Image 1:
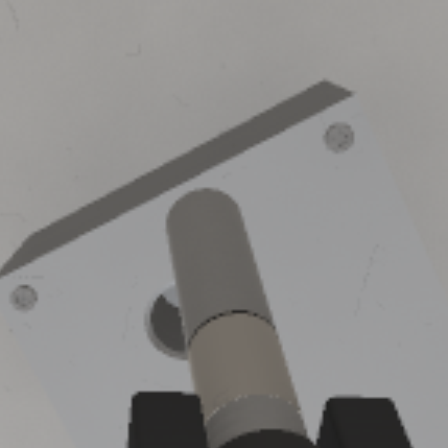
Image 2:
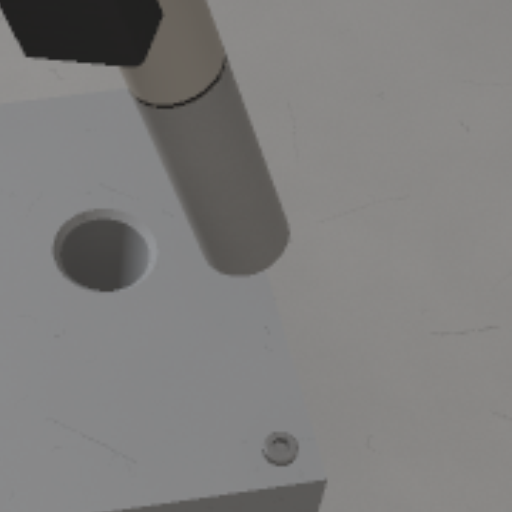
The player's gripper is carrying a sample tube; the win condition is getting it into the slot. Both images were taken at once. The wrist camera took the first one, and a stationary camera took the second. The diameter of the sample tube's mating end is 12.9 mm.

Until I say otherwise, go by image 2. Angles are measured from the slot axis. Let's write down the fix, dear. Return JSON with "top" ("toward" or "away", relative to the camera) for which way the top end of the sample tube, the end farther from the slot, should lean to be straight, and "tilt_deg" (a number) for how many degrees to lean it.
{"top": "away", "tilt_deg": 4}
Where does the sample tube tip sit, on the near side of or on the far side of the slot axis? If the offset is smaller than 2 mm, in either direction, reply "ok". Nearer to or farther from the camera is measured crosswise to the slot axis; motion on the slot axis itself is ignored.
near side
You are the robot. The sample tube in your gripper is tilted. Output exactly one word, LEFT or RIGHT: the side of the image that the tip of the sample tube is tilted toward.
RIGHT
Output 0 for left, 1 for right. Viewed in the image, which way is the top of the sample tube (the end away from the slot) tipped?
0
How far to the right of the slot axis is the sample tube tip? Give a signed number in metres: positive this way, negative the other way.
+0.0204
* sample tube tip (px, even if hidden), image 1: (202, 220)
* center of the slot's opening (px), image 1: (186, 319)
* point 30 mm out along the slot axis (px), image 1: (182, 365)
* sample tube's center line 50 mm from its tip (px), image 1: (243, 392)
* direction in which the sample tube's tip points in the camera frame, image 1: [0.02, -0.61, 0.80]
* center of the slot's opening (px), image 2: (105, 250)
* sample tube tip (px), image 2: (246, 241)
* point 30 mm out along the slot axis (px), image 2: (113, 120)
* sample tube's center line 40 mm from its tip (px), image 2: (174, 64)
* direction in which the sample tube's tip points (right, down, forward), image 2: [0.31, 0.52, 0.80]
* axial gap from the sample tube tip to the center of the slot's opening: 0.0143 m
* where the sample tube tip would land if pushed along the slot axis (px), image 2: (236, 299)
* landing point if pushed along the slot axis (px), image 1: (203, 207)
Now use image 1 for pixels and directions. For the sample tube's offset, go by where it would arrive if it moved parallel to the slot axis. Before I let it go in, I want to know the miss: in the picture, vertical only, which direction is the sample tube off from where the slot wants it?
Up
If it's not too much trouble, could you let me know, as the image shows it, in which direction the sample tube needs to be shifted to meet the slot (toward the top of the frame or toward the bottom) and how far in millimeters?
Toward the bottom of the frame, 21.3 mm
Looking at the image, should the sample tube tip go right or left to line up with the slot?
left
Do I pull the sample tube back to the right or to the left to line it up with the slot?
left
